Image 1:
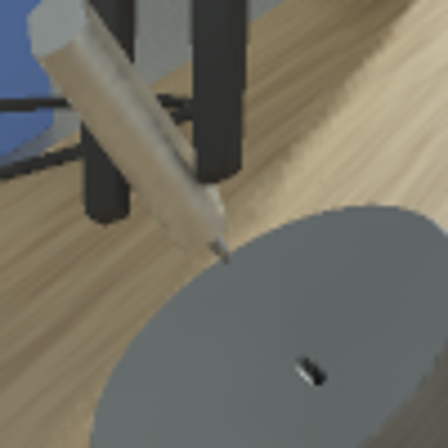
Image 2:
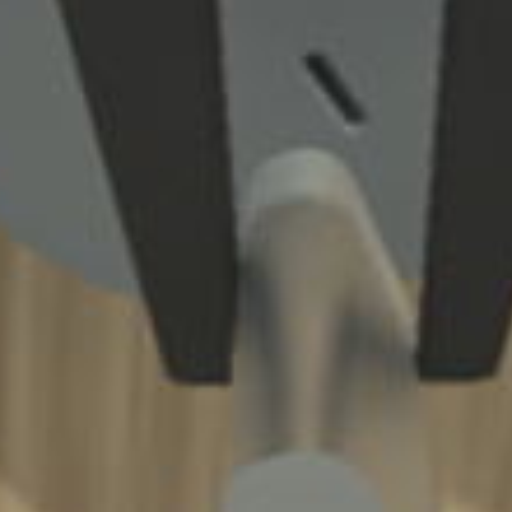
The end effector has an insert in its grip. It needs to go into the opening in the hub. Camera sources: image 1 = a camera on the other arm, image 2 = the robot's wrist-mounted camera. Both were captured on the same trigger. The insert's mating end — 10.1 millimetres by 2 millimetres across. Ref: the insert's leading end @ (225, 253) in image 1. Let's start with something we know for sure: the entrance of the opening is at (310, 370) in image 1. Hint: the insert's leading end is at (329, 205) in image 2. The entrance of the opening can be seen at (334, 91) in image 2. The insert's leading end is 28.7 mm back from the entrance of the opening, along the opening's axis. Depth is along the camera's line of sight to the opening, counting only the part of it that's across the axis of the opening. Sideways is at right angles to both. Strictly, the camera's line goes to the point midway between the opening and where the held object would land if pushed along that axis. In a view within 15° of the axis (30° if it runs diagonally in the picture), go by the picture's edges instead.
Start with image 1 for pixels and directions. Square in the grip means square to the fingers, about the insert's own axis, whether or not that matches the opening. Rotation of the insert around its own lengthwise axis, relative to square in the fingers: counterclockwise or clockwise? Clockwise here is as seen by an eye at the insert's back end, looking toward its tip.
counterclockwise
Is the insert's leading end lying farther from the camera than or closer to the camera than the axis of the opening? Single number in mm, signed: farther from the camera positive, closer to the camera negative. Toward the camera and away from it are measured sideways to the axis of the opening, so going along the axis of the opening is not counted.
+1.6
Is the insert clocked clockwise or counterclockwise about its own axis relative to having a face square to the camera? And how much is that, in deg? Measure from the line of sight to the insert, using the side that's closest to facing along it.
Can't tell exactly from this view: probably between 18.0° clockwise and 15.0° counterclockwise. A closer look or another angle would help.
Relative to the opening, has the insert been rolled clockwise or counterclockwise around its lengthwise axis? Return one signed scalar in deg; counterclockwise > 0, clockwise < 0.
-11.6
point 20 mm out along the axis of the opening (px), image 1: (255, 292)
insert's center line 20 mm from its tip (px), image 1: (162, 166)
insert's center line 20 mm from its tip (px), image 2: (332, 324)
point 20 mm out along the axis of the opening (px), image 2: (337, 174)
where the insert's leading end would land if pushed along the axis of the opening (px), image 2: (326, 81)
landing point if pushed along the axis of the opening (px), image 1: (307, 366)
